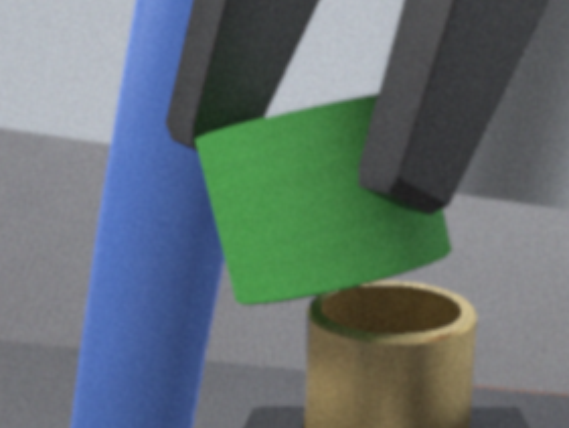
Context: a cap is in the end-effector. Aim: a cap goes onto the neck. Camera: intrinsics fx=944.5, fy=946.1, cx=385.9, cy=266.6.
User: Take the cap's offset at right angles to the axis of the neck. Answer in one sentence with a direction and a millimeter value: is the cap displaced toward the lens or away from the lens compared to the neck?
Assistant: It is displaced 1.8 mm toward the lens.
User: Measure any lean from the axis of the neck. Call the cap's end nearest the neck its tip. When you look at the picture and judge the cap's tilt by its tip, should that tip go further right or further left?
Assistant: The tip should go further left.
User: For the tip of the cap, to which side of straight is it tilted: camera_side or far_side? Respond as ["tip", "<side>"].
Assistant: ["tip", "camera_side"]
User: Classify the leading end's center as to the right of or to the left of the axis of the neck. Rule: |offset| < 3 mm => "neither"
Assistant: left
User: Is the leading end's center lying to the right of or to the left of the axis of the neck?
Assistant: left
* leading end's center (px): (344, 275)
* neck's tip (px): (391, 307)
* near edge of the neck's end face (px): (393, 339)
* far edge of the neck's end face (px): (390, 281)
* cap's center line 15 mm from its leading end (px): (314, 147)
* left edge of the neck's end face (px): (309, 305)
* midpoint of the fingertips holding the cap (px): (290, 174)
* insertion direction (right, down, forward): [-0.03, 0.95, 0.31]
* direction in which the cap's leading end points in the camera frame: [0.22, 0.97, 0.11]
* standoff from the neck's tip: 4.4 mm
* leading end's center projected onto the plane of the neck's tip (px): (343, 311)
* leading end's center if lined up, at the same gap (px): (393, 272)
